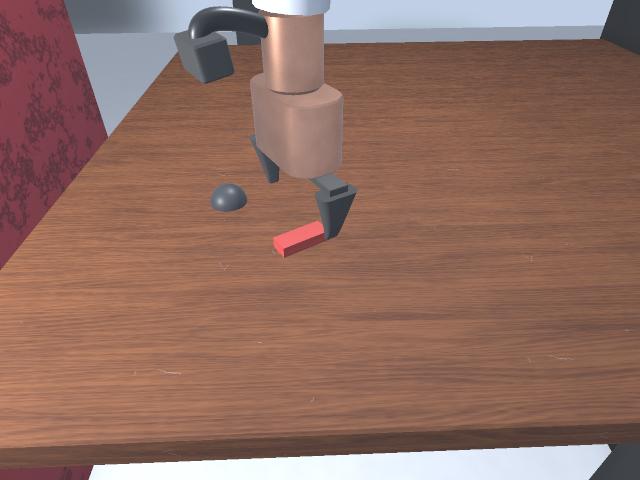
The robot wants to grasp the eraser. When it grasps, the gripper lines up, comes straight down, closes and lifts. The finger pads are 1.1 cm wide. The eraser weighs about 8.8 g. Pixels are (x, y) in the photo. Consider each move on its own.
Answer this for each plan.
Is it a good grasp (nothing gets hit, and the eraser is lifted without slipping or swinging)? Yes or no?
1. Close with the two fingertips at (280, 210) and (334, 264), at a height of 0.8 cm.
Yes
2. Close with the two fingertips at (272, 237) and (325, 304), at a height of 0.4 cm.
No
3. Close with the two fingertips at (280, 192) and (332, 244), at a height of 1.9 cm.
No
